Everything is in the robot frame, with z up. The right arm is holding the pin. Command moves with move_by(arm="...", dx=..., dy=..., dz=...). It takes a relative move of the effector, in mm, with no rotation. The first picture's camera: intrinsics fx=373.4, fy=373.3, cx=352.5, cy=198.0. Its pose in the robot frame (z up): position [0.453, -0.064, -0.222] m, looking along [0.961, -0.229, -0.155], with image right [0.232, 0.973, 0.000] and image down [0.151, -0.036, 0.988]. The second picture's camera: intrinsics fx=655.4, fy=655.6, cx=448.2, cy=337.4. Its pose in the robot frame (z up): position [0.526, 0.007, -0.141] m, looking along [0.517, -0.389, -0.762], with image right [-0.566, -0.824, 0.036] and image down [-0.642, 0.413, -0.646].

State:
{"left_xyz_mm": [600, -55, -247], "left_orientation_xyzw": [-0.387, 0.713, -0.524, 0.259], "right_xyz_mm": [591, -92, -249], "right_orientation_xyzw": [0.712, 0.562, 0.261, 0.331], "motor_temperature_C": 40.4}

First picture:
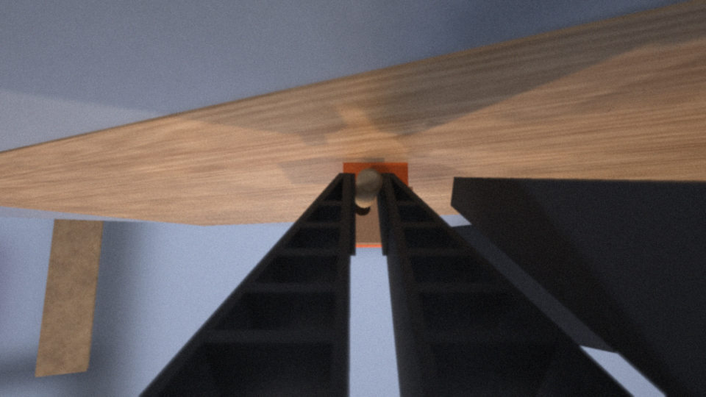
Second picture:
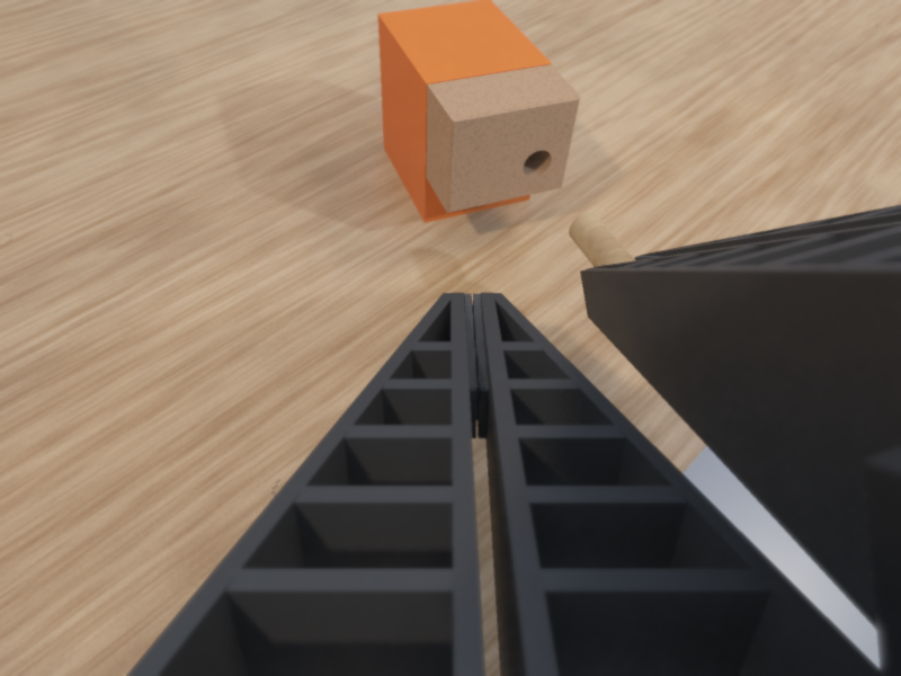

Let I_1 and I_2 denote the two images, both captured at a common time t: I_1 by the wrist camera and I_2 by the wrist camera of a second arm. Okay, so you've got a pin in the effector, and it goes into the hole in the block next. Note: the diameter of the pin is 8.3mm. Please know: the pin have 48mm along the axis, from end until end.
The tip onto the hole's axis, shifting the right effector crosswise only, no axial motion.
move_by(arm="right", dx=0, dy=0, dz=1)
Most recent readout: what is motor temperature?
40.4 C
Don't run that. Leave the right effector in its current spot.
move_by(arm="right", dx=0, dy=0, dz=0)
